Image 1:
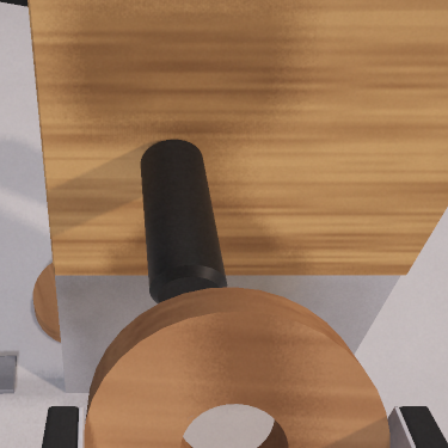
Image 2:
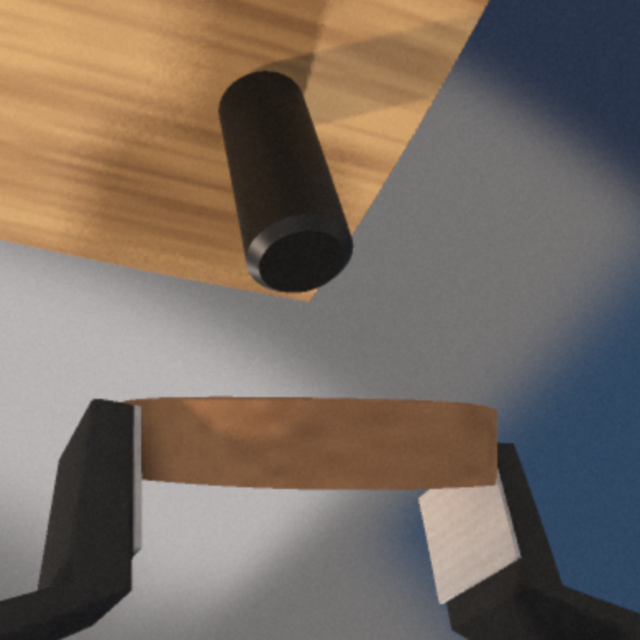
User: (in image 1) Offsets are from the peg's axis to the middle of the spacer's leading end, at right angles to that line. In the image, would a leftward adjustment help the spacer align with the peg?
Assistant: Yes
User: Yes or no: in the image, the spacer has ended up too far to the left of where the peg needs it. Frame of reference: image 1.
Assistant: No
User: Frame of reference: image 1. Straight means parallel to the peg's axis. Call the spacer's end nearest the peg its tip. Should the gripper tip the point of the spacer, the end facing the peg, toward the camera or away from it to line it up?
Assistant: Toward the camera
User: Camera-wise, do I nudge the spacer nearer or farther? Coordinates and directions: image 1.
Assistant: farther
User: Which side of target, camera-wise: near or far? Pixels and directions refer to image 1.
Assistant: Near.
